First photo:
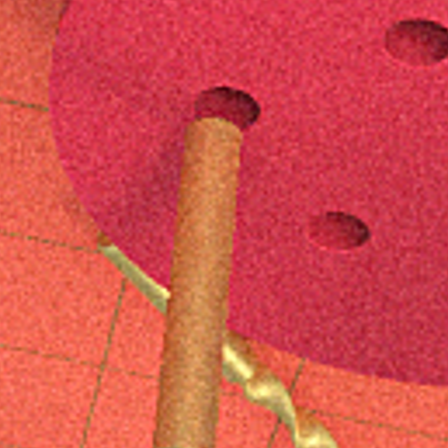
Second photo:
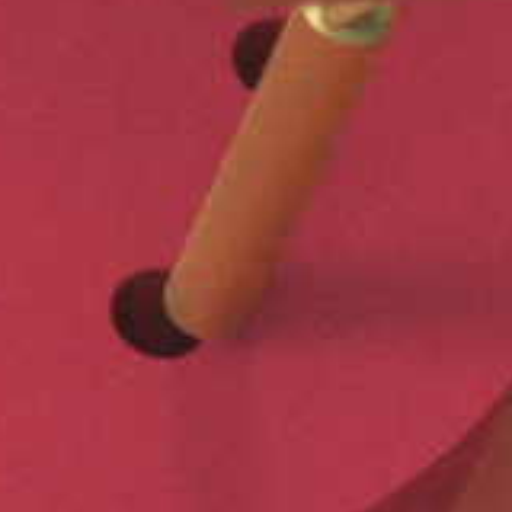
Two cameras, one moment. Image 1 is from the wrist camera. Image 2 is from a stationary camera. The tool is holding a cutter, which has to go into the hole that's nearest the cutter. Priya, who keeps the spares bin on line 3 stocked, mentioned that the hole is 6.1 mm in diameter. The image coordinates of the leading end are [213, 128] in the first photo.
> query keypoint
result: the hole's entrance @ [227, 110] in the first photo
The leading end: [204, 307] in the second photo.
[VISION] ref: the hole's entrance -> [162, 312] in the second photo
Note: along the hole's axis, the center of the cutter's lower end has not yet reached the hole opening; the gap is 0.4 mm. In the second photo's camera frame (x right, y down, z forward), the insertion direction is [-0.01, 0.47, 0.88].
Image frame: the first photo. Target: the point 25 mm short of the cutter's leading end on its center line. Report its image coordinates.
[189, 387]

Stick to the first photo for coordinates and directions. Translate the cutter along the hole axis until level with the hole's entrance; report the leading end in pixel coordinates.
[214, 124]

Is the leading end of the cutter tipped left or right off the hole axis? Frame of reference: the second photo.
left

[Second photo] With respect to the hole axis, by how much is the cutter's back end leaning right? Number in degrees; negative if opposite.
4

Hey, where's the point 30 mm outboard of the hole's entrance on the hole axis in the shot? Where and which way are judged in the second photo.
[239, 62]

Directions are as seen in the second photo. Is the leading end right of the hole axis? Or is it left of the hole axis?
right

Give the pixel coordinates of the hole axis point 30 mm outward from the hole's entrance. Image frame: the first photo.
[189, 403]

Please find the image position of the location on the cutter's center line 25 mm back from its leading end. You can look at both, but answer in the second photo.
[317, 70]

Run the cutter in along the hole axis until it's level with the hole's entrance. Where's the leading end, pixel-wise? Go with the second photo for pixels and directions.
[203, 310]

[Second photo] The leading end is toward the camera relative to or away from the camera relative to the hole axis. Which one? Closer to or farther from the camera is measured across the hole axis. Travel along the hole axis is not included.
away

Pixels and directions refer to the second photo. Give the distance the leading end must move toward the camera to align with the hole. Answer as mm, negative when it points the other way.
0.9

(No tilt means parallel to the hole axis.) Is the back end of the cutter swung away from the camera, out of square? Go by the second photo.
Yes

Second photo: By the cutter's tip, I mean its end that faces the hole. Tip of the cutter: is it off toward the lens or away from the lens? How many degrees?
Toward the lens, 7°
